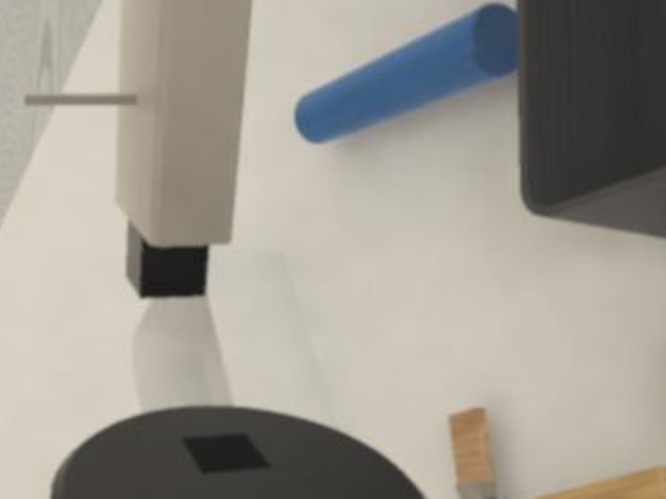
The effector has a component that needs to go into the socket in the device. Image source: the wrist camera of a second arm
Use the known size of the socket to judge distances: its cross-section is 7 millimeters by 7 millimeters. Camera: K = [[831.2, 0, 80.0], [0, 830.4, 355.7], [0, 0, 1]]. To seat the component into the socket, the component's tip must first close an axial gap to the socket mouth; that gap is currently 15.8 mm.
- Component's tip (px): [164, 287]
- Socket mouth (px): [224, 452]
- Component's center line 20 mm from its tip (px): [176, 70]
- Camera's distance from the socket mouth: 8.5 cm
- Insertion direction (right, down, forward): [-0.01, 0.92, 0.40]
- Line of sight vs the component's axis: 72°
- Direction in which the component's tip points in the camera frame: [-0.01, 0.92, 0.40]
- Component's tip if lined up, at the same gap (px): [238, 303]
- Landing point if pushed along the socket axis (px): [156, 431]
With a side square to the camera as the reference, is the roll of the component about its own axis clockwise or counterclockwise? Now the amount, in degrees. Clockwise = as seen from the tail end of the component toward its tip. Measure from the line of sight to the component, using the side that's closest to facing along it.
Counterclockwise, 15°
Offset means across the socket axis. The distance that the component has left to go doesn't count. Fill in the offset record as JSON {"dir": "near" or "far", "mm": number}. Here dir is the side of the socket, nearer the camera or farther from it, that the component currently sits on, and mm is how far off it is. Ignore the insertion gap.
{"dir": "far", "mm": 3.3}
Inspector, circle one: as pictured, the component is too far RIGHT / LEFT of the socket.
Left
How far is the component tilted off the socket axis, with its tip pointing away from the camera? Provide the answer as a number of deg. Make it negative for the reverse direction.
0
